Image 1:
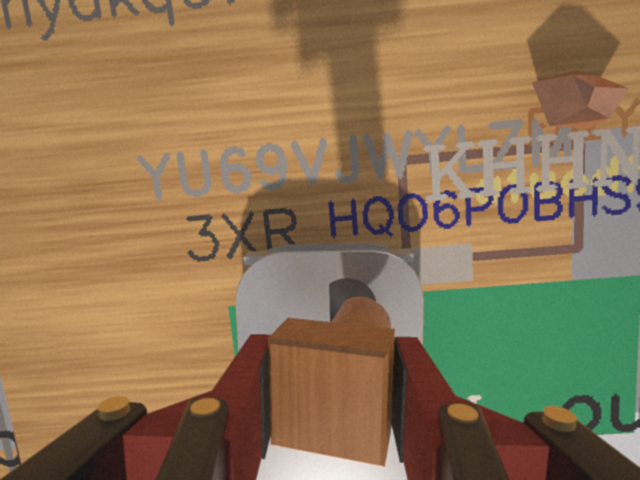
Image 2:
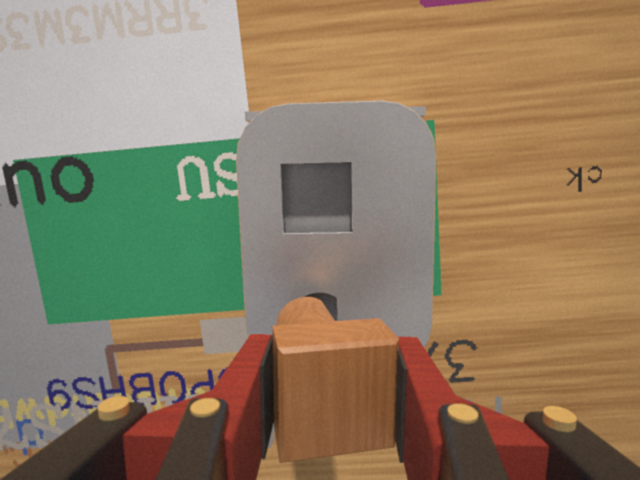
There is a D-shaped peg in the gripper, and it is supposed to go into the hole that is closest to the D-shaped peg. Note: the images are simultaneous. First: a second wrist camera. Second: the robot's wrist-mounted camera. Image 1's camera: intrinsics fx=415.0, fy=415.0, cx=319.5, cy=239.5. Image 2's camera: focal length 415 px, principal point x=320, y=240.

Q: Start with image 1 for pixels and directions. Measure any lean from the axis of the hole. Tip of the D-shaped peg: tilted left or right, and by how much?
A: Right by 13°
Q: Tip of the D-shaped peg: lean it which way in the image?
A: Left
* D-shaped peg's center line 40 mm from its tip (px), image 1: x=333, y=384
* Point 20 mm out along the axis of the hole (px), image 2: x=317, y=343
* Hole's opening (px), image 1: x=347, y=306
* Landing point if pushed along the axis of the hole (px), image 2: x=307, y=313
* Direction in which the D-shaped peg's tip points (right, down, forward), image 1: [0.27, -0.17, 0.95]
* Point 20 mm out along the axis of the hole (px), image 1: x=349, y=327
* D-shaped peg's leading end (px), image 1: x=361, y=324
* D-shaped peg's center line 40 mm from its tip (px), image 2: x=331, y=383
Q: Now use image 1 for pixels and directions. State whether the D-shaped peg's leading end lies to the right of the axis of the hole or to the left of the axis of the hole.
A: Right
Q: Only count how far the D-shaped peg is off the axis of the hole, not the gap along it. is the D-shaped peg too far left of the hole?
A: no
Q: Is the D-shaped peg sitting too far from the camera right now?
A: Yes
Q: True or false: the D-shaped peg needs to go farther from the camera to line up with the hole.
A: False
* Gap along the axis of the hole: 11 mm
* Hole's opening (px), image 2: x=319, y=320
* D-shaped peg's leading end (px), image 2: x=305, y=325
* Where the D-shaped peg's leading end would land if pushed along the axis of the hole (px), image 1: x=359, y=313
